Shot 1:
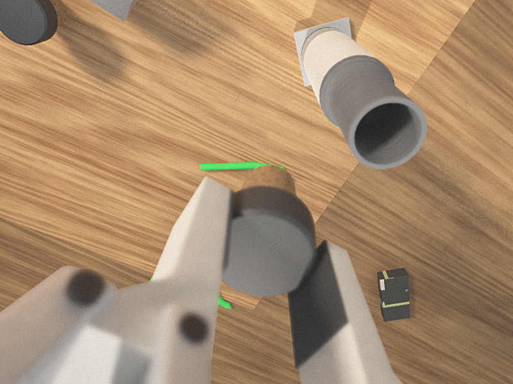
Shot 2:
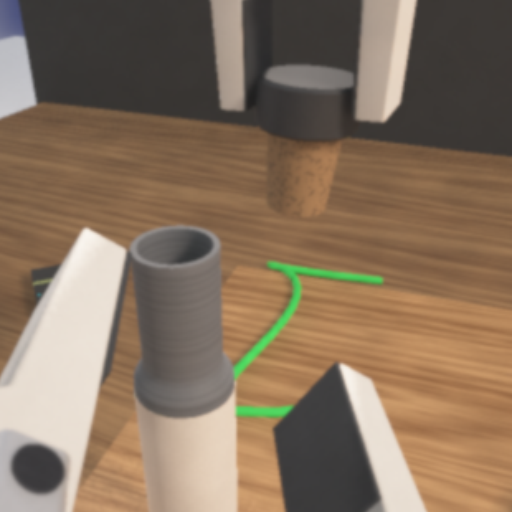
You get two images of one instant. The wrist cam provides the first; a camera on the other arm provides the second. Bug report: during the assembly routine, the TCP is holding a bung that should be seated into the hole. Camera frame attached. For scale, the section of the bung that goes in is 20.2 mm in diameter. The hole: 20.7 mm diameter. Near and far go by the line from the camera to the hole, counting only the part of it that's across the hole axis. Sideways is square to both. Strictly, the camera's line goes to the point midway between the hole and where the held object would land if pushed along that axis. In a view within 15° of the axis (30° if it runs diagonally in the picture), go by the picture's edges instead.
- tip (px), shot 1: [269, 188]
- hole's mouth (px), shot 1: [387, 134]
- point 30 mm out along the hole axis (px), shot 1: [422, 180]
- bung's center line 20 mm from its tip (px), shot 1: [265, 221]
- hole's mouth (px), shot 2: [175, 245]
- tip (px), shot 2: [296, 204]
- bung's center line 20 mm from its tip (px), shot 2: [304, 138]
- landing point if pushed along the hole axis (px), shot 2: [295, 206]
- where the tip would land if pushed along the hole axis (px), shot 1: [269, 186]
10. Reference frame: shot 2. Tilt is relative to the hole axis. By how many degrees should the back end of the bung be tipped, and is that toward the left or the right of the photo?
4.3°, toward the left.
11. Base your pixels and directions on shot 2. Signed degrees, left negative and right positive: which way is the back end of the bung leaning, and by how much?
+4.3°
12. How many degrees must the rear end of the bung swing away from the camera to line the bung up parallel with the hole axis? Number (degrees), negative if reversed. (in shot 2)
0.3
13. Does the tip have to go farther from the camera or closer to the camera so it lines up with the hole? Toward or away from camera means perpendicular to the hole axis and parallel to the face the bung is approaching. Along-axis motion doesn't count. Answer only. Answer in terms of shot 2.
closer
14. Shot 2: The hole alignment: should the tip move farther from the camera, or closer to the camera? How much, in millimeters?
24 mm closer
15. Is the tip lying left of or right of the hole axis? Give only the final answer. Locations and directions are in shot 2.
right
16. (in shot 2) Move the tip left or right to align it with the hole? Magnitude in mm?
34 mm left
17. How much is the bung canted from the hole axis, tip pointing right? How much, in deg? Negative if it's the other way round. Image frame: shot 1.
3.7
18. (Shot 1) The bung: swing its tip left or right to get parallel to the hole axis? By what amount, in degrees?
3.7° left
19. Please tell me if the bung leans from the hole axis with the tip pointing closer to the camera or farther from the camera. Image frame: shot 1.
farther
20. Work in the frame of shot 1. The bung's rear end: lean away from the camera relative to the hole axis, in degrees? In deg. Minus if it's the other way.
-2.3
